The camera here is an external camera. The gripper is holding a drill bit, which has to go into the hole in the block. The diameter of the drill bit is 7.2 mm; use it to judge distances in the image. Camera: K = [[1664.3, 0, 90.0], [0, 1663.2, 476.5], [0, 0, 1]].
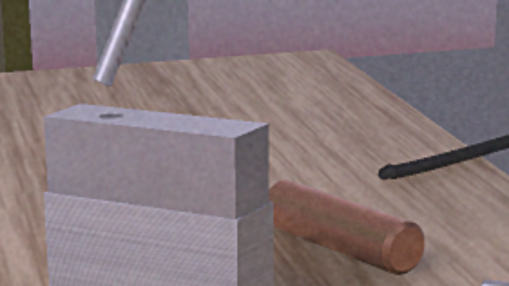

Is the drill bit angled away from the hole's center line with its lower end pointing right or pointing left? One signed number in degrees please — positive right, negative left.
-25

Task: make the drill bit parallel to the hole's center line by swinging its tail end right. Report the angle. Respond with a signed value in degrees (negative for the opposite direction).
-25

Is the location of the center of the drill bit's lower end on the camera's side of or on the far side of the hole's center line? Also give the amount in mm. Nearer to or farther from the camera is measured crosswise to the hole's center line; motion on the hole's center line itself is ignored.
Hard to tell from this view: probably between 6 mm to the camera's side and 7 mm to the far side. A closer look or another angle would help.

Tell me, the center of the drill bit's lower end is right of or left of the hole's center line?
left

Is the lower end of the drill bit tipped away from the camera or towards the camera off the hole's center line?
towards

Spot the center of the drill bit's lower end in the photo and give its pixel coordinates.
(101, 83)

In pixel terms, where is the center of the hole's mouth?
(111, 115)

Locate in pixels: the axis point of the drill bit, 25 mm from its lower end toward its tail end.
(128, 15)

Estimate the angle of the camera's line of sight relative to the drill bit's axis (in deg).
89 degrees

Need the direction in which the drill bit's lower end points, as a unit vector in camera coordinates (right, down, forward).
[-0.38, 0.90, 0.23]

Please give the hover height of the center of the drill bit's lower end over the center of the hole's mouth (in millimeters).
12 mm

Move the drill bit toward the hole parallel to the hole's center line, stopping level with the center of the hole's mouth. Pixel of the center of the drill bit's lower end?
(102, 118)
